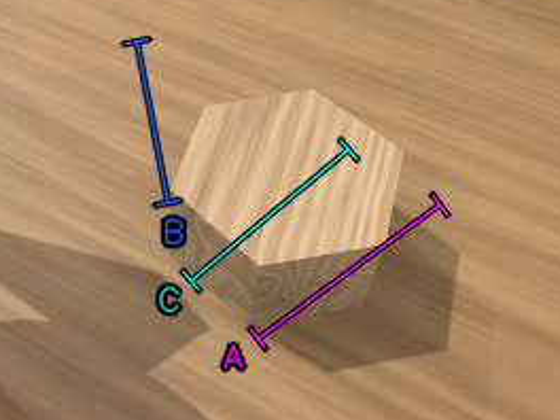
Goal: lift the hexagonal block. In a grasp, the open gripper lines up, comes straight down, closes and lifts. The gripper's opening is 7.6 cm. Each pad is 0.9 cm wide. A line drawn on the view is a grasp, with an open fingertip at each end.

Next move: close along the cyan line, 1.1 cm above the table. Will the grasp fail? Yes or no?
No
